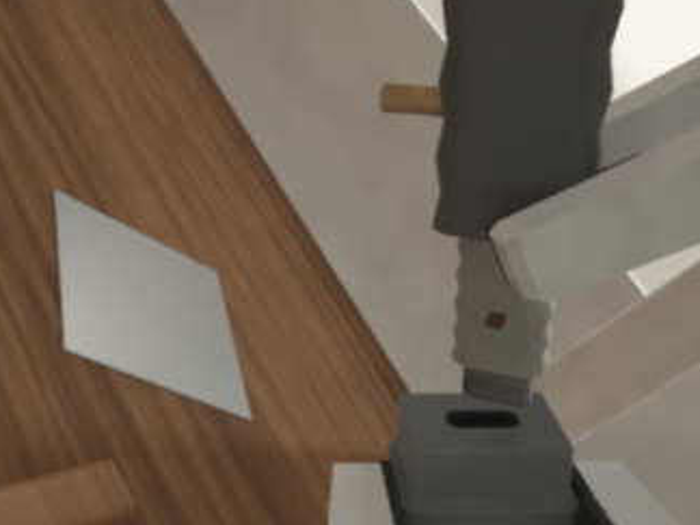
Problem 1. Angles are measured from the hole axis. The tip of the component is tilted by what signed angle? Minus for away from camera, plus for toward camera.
-5.9°

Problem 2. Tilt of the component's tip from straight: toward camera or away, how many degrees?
Away, 5.9°

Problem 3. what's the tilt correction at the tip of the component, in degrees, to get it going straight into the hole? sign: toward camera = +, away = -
+5.9°

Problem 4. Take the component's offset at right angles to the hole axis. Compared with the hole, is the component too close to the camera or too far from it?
Too close

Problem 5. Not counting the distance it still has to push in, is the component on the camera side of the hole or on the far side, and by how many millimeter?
On the camera side, 1.3 mm.

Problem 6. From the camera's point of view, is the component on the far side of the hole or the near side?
The near side

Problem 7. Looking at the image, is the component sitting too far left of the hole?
No

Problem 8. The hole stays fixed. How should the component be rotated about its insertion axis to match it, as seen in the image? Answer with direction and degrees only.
counterclockwise 25.1 degrees

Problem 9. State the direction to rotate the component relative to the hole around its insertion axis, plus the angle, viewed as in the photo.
counterclockwise, 25.1°

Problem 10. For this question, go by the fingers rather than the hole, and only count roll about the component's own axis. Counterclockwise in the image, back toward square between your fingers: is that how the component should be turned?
Yes
